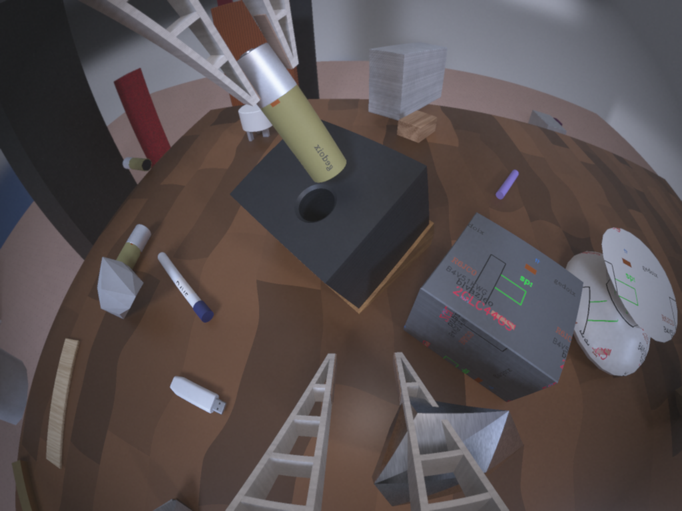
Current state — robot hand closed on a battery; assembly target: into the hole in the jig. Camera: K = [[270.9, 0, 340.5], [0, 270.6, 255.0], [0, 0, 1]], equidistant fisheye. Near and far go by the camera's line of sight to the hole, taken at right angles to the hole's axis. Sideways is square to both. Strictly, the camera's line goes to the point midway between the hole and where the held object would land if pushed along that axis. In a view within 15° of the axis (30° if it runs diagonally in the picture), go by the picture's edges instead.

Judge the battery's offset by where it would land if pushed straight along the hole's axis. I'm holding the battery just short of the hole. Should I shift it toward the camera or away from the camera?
I should shift it toward the camera.

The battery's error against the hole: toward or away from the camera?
Away

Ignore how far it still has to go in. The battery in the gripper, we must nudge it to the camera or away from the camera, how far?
To the camera, 3 mm.

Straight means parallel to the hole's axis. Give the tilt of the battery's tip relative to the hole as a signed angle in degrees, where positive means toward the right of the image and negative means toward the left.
+3°

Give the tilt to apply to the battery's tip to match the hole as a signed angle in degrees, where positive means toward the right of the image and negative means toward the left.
-3°

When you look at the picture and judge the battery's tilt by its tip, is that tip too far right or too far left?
The tip is too far right.

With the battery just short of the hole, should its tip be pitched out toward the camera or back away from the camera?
Back away from the camera

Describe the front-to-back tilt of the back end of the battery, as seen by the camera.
Leaning away from the camera

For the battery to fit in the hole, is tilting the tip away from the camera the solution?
Yes

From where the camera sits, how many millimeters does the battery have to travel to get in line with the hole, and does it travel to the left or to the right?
14 mm, to the left

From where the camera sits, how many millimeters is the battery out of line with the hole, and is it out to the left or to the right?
14 mm, to the right

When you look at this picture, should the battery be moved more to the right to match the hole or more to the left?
left
